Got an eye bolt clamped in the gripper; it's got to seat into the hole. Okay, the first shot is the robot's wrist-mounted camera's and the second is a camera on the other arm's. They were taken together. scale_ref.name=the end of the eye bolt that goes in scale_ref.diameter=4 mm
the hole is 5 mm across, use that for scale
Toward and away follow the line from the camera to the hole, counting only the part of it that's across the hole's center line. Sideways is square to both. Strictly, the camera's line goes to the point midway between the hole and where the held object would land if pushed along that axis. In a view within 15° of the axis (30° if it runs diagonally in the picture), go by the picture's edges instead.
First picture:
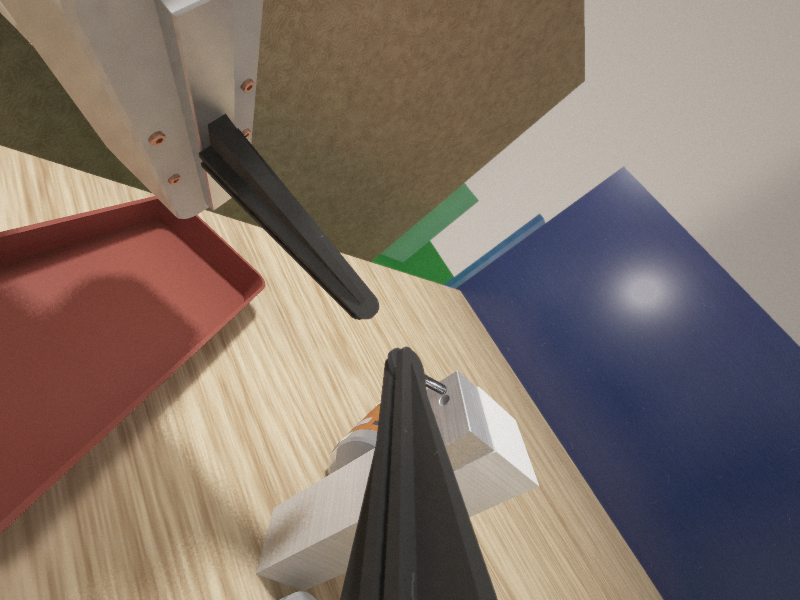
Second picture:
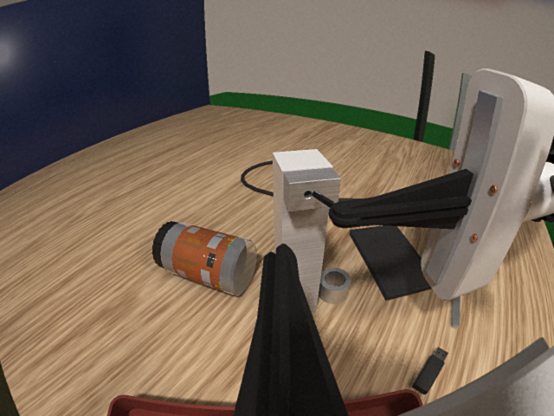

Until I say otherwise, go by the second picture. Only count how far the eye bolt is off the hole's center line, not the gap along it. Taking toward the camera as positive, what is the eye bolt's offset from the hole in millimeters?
2.8 mm
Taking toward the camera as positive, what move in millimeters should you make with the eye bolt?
-2.8 mm
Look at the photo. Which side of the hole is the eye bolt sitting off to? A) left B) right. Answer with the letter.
B
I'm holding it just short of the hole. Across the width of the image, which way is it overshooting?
To the right.
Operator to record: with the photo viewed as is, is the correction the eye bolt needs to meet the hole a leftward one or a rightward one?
Leftward
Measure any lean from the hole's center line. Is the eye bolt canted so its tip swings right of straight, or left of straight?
Left
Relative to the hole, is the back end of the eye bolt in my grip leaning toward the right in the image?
Yes
